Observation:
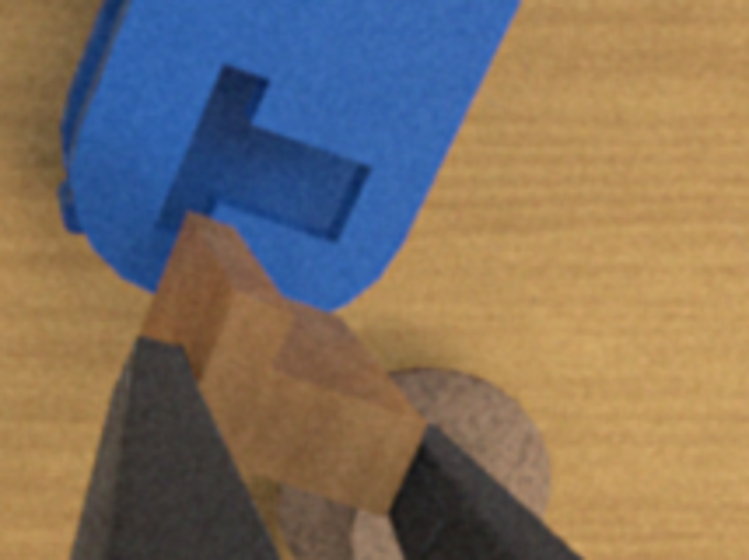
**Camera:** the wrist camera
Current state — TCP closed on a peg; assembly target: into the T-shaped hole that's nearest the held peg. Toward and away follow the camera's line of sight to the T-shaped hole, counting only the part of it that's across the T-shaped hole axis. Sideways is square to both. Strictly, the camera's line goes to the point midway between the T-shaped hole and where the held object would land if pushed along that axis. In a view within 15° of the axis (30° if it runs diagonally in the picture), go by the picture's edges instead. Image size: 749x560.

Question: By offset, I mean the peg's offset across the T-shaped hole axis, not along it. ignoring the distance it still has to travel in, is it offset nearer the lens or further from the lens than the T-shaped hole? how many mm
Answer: further from the lens, 12.3 mm
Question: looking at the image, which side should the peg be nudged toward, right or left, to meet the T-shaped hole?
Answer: right
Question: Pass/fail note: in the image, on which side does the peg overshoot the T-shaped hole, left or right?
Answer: Left
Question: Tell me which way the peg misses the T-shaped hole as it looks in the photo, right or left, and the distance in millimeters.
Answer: Left, 13.1 millimeters
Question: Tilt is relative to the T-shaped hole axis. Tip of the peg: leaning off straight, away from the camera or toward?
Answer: Away
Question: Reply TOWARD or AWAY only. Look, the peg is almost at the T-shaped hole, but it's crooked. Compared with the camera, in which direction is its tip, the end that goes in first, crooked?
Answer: AWAY
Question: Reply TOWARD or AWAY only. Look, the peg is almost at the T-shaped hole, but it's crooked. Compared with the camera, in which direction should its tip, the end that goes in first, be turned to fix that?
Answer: TOWARD
